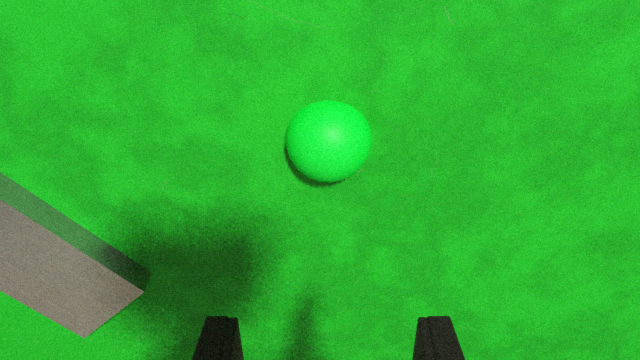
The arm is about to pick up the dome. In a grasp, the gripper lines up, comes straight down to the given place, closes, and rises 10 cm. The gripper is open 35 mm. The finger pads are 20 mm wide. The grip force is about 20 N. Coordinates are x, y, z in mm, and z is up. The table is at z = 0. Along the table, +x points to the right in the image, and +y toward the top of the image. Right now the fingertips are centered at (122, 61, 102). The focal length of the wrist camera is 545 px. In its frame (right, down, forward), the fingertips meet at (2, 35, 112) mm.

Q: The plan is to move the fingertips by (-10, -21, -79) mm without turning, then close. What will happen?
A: The fingers miss it, and close on air.

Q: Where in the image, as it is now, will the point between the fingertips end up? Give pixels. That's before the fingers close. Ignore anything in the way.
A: (297, 197)

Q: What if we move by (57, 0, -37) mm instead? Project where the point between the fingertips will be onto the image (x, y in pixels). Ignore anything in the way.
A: (545, 232)

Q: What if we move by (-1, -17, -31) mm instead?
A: (324, 294)

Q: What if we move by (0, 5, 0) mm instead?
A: (327, 333)

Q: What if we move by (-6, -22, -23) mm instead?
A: (305, 328)
